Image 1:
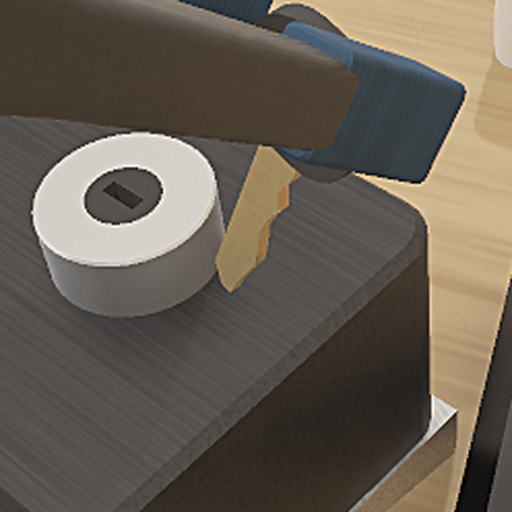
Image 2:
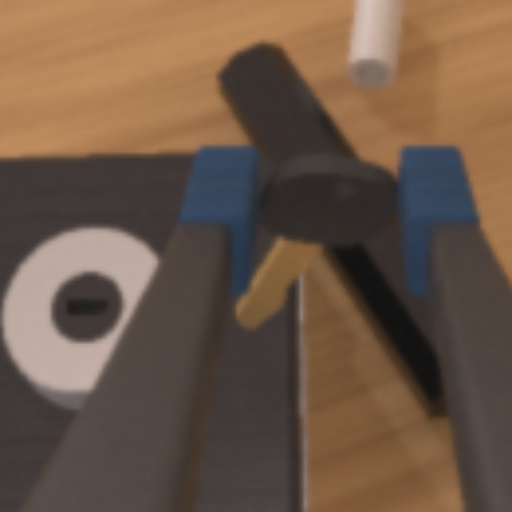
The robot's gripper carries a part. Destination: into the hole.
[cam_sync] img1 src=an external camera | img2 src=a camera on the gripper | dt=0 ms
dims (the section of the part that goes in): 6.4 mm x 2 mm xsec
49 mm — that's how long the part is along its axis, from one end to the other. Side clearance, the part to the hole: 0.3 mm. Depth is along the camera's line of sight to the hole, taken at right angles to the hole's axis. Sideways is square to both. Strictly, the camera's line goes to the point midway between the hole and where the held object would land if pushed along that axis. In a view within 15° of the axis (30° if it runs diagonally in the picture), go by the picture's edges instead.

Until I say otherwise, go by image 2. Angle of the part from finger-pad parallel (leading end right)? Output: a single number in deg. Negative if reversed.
-19.8
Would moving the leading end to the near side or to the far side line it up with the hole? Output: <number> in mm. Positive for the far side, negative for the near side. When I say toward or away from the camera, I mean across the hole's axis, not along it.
13.7
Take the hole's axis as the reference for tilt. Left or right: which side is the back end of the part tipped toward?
Right
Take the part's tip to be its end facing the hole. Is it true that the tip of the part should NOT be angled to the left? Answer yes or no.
yes
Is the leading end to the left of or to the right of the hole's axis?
right
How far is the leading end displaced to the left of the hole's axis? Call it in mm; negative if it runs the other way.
-24.5
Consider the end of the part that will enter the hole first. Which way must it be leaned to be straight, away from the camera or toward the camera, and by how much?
Away from the camera, 1.5°
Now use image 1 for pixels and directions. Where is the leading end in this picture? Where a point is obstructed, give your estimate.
[230, 284]
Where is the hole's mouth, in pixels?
[123, 195]
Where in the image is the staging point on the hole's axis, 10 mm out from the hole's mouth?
[110, 146]
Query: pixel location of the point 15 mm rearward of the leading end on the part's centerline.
[257, 220]
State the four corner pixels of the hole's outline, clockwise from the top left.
[102, 190], [114, 181], [144, 200], [132, 209]
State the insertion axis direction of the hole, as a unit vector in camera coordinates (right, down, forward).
[0.16, 0.59, 0.79]
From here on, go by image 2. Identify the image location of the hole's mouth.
[87, 307]
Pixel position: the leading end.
[249, 322]
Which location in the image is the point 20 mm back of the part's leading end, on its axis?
[287, 265]
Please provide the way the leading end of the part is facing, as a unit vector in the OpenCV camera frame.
[-0.34, 0.64, 0.69]
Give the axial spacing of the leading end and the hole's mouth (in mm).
2.2
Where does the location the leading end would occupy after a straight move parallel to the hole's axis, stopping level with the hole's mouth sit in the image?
[250, 326]
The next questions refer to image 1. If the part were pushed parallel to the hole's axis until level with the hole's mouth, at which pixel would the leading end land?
[232, 294]
